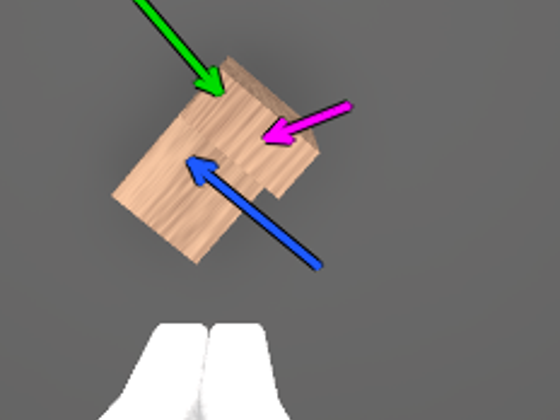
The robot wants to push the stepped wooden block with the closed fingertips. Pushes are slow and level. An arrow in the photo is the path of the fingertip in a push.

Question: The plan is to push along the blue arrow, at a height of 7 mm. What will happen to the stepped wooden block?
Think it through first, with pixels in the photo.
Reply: The push goes from [317, 265] to [192, 161].
In the photo, it goes mostly left.
The center of mass is at [227, 146]. Projected to the push's height, it's at [229, 139].
The push's line passes below the center of mass.
Pushing left, below the center of mass, turns it clockwise.
Answer: It slides, and turns clockwise by about 45° (seen from above).
